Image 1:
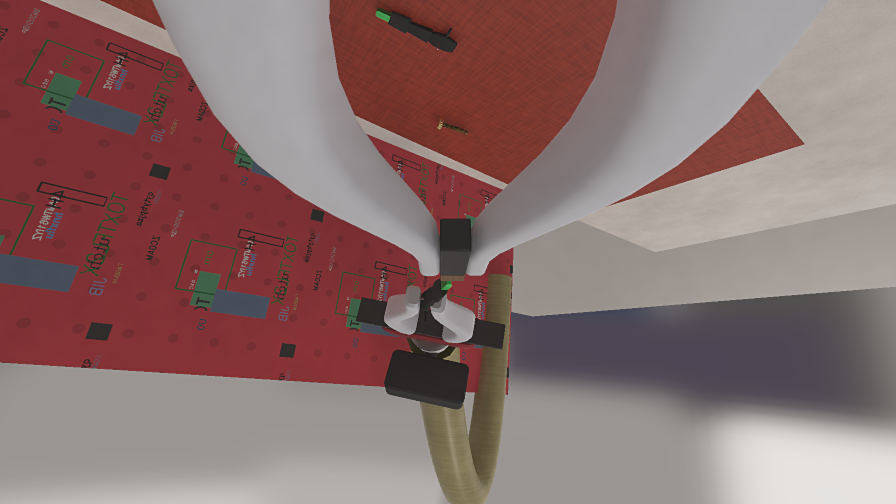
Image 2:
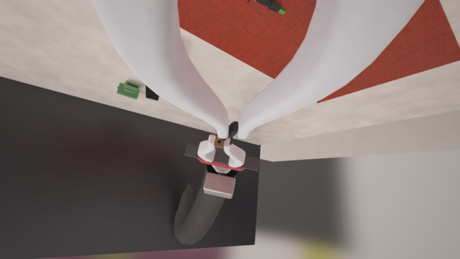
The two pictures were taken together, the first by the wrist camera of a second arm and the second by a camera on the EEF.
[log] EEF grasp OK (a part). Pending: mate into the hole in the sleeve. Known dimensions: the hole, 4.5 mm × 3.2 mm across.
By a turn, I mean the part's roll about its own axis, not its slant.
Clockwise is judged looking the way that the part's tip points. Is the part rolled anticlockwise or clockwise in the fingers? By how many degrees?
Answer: Clockwise, 9°
